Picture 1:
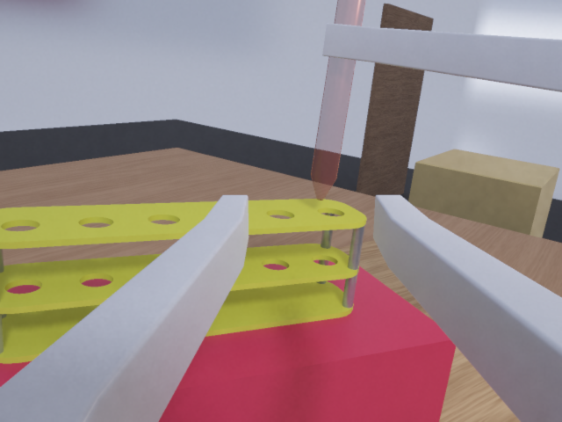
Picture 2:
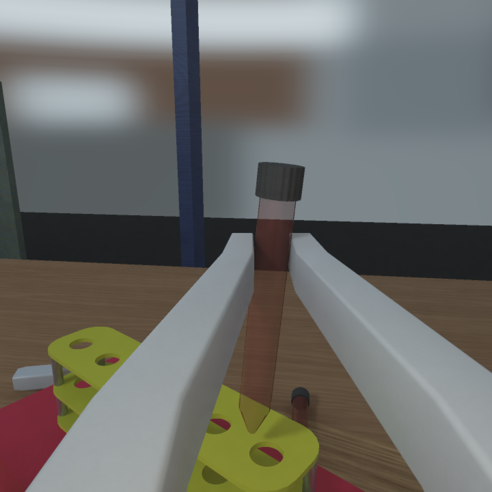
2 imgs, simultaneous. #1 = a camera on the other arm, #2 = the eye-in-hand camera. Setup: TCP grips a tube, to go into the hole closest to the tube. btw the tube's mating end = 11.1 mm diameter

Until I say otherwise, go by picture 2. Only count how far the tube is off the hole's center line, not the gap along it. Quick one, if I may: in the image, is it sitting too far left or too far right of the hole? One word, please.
left
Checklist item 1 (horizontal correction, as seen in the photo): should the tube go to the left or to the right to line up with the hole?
Right
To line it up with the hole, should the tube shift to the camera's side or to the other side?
the camera's side
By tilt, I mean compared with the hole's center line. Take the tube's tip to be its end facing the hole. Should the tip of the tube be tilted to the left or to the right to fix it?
The tip should be tilted to the right.
